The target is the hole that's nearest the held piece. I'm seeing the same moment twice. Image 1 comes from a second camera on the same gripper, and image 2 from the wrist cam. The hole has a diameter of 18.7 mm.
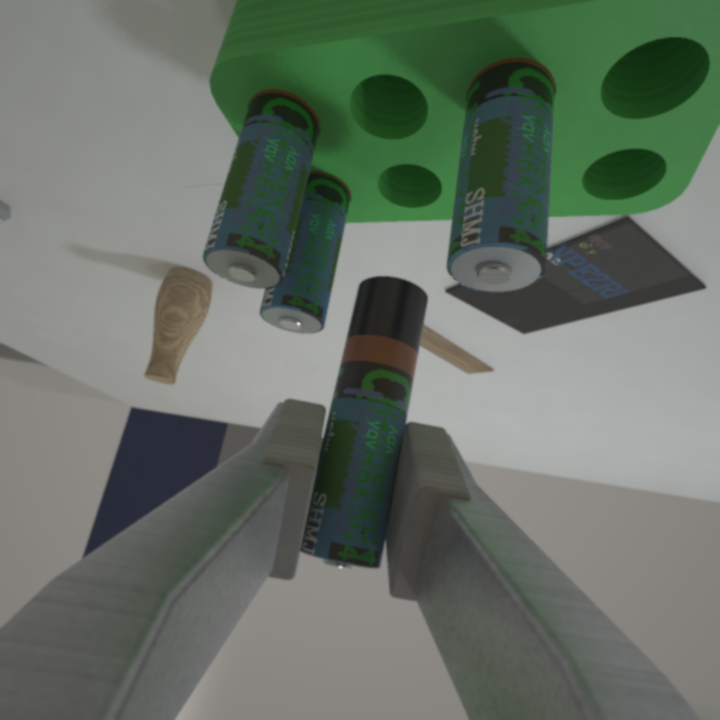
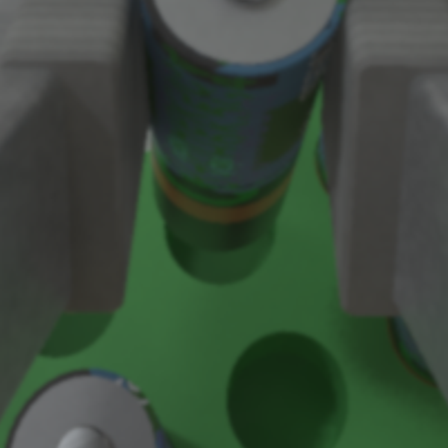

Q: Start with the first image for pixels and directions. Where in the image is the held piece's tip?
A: [393, 293]
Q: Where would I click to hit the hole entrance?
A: [409, 187]
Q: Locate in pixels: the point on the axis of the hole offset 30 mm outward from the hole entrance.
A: [394, 279]
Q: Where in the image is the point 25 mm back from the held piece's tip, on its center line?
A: [374, 384]
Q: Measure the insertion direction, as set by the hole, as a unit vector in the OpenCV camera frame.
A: [0.16, -0.94, 0.31]
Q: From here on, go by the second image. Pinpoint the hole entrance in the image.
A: [220, 224]
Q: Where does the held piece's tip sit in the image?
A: [219, 182]
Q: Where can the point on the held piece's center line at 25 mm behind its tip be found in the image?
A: [227, 122]
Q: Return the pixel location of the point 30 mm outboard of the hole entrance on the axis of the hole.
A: [219, 171]
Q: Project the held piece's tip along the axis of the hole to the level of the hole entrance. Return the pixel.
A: [221, 243]
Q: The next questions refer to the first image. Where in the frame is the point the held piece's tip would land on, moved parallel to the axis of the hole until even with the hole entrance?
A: [411, 180]
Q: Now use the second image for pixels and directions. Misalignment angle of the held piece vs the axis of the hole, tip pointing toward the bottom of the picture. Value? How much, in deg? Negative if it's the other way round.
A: 0
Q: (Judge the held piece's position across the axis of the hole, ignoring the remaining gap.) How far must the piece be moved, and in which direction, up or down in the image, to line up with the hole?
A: 3.1 mm up
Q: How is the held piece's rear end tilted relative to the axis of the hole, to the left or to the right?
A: Right
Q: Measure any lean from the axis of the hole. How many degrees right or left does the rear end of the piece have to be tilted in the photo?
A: 2° left.
